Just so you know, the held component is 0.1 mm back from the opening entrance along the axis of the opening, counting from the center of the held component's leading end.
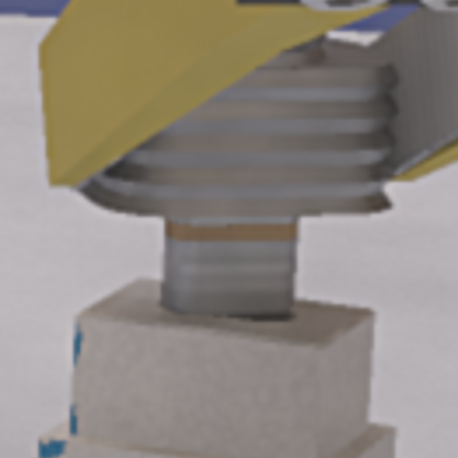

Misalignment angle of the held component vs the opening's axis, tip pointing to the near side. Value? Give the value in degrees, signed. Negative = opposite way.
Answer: 0

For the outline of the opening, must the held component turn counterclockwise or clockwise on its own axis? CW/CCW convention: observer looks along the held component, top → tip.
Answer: Clockwise
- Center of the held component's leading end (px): (227, 307)
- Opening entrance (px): (227, 309)
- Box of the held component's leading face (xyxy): [164, 300, 290, 315]
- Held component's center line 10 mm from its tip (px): (234, 193)
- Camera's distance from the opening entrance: 39.0 cm
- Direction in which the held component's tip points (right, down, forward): [-0.08, 0.97, 0.24]
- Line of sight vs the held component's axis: 76°
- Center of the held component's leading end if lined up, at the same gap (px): (227, 307)
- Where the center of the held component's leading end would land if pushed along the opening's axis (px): (227, 309)
